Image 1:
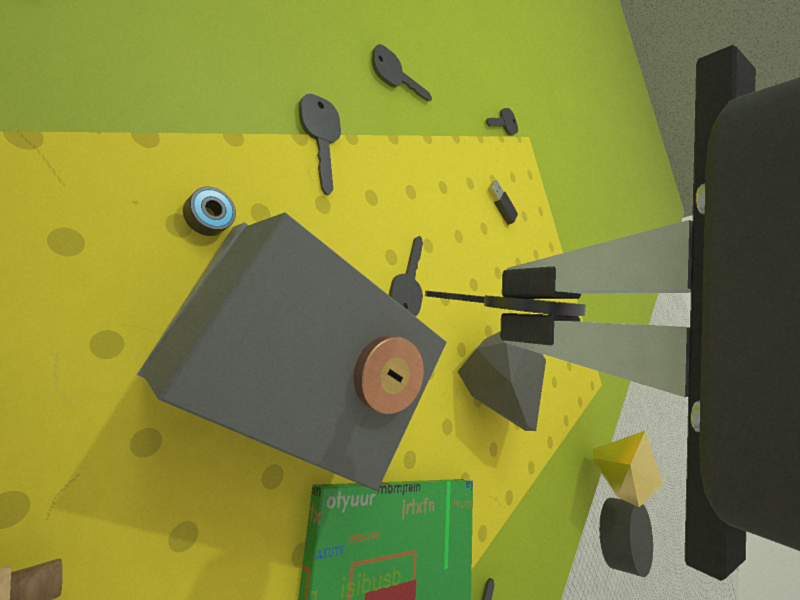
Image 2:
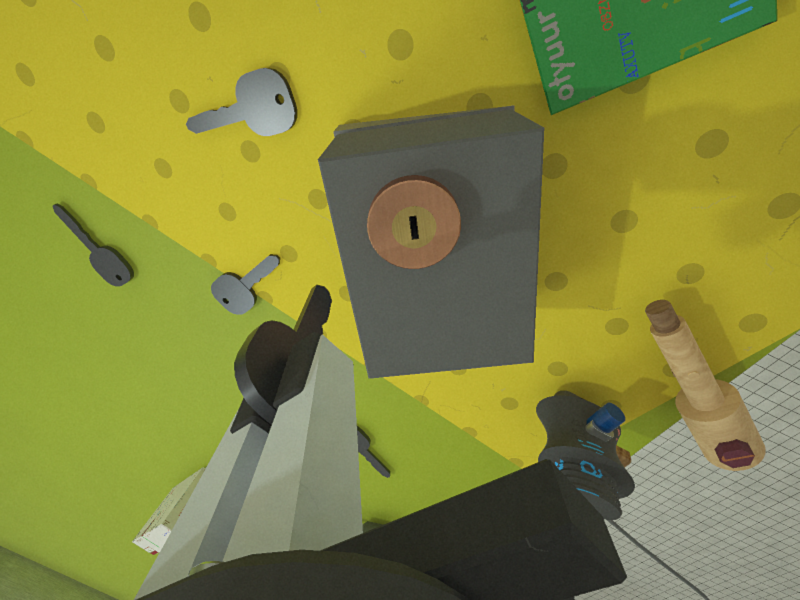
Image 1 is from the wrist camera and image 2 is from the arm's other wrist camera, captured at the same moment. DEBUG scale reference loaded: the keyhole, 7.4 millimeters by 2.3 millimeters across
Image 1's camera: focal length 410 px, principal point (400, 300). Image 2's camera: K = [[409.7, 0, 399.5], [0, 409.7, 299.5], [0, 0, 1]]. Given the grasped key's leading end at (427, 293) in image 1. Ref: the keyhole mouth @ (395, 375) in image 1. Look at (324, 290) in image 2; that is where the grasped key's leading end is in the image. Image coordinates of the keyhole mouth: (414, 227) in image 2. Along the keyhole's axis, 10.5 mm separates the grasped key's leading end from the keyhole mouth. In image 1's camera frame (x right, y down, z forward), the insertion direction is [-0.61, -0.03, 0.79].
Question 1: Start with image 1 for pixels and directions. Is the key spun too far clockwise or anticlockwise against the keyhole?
anticlockwise
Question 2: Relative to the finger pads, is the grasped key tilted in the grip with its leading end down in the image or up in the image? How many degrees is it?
Up, 4.6°
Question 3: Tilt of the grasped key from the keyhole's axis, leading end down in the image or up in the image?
Up
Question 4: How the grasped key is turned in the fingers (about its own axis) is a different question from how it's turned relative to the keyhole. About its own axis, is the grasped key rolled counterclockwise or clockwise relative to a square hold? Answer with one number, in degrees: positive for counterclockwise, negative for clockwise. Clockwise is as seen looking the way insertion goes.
0.2
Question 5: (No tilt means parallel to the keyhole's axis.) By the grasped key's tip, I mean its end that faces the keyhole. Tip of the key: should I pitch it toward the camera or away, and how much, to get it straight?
Away, 3.6°
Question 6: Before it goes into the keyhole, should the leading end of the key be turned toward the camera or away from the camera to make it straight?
away
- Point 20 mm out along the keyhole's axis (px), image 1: (432, 387)
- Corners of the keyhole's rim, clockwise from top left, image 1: (389, 368), (403, 377), (400, 383), (386, 374)
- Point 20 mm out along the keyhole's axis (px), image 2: (415, 257)
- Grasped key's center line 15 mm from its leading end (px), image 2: (314, 315)
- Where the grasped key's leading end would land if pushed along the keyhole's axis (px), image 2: (329, 273)
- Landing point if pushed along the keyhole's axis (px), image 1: (407, 292)
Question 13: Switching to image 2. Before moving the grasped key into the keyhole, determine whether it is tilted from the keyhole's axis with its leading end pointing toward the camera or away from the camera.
Away
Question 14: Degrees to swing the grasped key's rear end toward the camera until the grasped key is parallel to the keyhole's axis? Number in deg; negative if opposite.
-4.5
